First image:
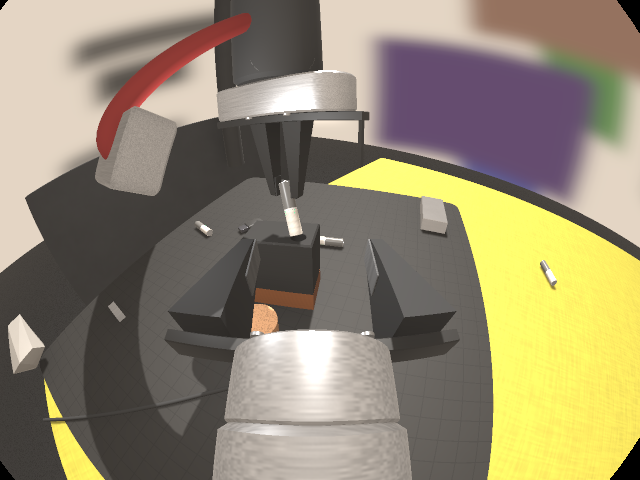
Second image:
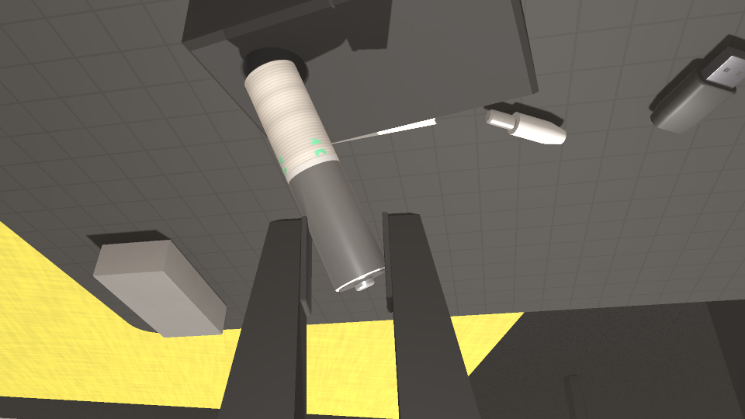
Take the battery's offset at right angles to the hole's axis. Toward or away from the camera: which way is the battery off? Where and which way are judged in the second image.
Toward the camera
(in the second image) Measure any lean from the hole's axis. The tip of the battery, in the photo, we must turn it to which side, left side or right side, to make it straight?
right
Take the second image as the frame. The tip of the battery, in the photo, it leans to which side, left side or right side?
left
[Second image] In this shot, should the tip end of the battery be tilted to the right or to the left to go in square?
It should be tilted to the right.
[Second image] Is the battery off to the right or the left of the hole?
It's off to the left.
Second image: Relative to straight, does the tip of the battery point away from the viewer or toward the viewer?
toward
